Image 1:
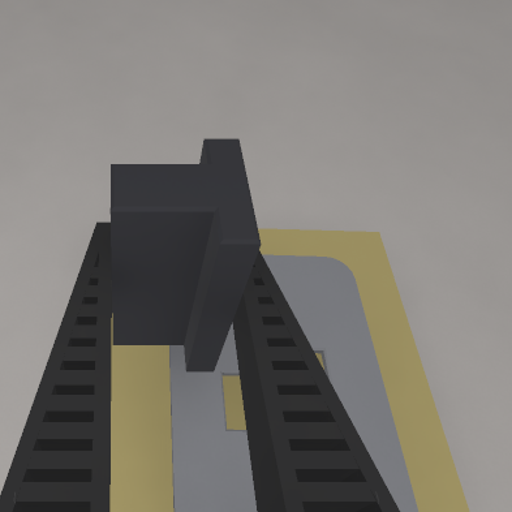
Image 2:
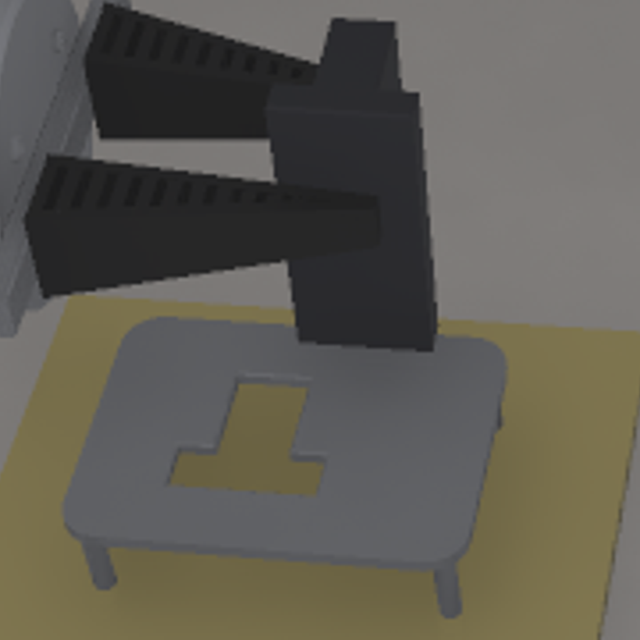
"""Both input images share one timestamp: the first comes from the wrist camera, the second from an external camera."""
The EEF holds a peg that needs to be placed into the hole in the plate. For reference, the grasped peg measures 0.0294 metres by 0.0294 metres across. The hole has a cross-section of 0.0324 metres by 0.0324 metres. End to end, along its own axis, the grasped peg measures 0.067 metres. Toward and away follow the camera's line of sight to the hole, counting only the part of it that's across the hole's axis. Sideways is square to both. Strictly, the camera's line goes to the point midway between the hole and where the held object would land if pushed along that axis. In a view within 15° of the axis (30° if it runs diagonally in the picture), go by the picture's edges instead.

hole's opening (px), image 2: (256, 431)
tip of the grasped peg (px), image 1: (160, 326)
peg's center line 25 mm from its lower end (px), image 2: (367, 217)

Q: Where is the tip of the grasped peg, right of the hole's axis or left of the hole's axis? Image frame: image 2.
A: right

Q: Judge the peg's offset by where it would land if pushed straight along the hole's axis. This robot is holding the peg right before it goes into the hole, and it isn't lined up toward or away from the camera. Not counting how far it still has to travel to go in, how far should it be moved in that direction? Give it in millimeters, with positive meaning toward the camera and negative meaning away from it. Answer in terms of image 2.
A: +26 mm

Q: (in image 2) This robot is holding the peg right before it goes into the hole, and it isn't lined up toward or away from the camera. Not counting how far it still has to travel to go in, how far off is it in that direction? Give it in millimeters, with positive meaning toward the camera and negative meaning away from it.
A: -26 mm
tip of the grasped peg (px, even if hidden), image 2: (376, 301)
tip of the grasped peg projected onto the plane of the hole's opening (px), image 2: (379, 320)
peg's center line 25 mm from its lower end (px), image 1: (166, 285)

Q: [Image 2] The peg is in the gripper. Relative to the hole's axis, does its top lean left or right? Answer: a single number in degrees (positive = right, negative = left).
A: 2
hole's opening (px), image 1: (280, 401)
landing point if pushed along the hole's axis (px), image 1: (159, 333)
